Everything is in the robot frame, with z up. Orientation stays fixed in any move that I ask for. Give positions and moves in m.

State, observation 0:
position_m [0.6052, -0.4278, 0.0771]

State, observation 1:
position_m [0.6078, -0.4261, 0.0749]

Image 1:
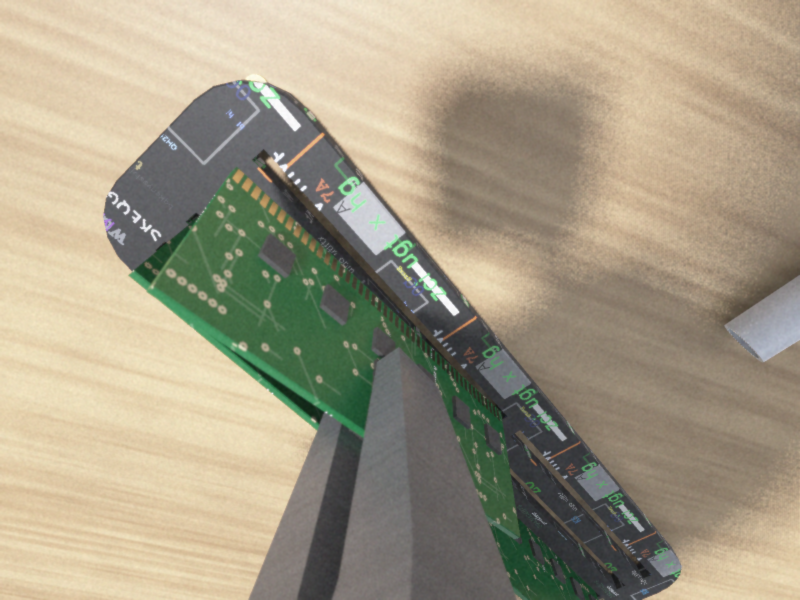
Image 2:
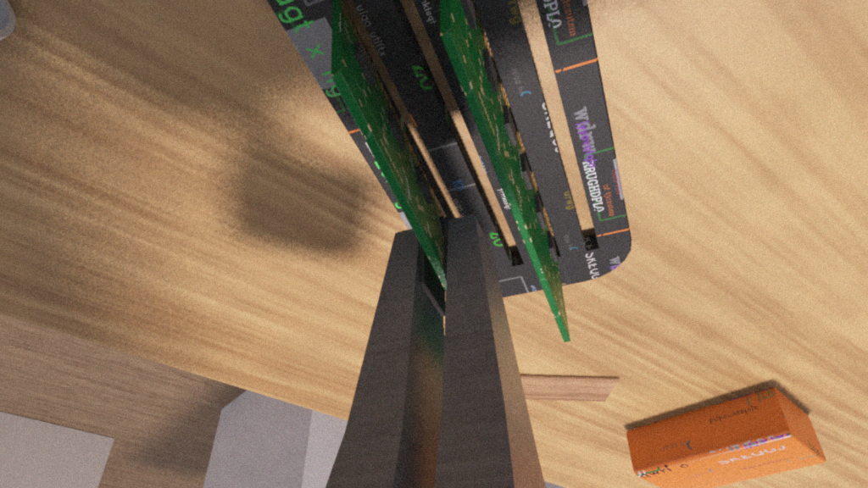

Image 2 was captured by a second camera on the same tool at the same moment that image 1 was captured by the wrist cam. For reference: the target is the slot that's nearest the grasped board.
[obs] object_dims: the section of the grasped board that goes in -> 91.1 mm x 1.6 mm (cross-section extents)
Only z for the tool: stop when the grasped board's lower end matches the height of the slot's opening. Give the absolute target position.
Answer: [0.6078, -0.4261, 0.0682]
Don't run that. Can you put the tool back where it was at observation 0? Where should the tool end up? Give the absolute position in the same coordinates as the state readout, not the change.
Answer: [0.6052, -0.4278, 0.0771]
